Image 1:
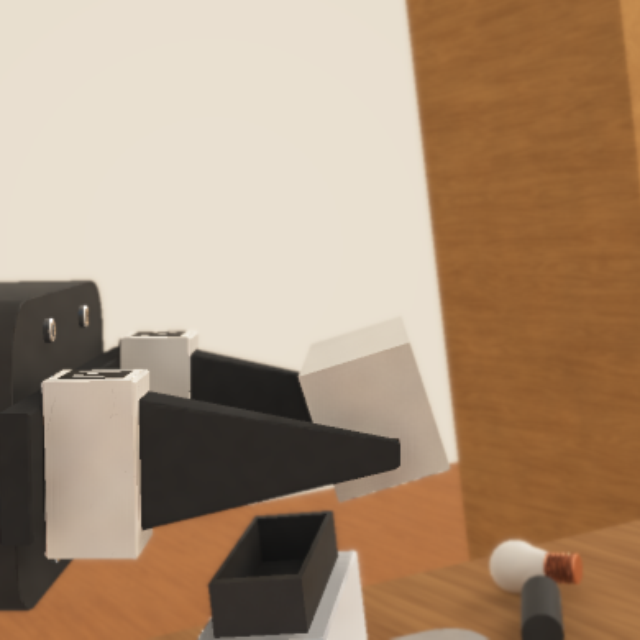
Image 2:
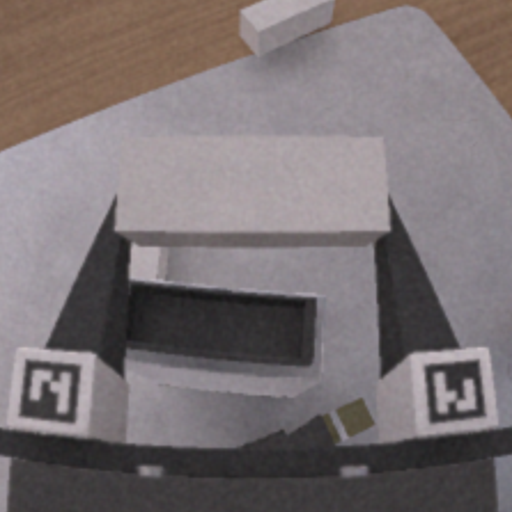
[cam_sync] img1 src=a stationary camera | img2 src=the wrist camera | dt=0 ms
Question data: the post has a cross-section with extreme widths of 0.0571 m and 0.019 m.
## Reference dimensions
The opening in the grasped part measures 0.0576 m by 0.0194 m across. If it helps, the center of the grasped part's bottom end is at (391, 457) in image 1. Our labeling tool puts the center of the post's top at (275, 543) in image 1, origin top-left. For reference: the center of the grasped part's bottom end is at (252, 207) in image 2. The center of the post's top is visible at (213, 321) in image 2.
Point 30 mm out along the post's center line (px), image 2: (204, 296)

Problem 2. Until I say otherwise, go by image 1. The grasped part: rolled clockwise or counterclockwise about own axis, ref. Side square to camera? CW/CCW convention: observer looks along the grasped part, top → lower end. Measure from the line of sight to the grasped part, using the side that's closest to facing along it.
Clockwise

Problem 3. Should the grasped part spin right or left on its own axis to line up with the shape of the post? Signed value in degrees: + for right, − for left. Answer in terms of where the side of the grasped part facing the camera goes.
-5
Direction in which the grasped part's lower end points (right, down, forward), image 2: [0.00, 0.29, 0.96]

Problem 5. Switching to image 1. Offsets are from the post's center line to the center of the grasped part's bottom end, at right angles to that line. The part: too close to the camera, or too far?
Too close
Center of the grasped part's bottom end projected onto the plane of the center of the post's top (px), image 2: (252, 232)

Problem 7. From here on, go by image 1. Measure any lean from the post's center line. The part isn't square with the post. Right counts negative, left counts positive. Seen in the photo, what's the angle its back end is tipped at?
11°

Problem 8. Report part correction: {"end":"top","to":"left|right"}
{"end":"top","to":"right"}
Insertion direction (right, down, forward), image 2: [-0.01, 0.47, 0.88]

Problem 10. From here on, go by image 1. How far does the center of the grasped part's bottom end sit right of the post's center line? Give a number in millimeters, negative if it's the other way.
27

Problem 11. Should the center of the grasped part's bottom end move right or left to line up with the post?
Left
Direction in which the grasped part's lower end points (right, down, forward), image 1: [0.31, 0.95, 0.00]
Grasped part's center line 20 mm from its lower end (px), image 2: (252, 188)

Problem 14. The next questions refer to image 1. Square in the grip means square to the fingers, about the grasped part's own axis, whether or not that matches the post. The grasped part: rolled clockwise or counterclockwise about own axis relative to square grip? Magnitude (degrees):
0 degrees
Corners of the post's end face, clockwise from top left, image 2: (120, 278), (317, 297), (313, 362), (109, 341)
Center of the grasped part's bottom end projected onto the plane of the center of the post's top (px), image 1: (402, 545)
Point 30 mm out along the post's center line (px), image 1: (259, 407)

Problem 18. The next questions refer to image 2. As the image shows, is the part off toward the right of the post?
Yes

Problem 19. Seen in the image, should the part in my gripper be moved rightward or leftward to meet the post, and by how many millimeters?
Leftward, 14 mm
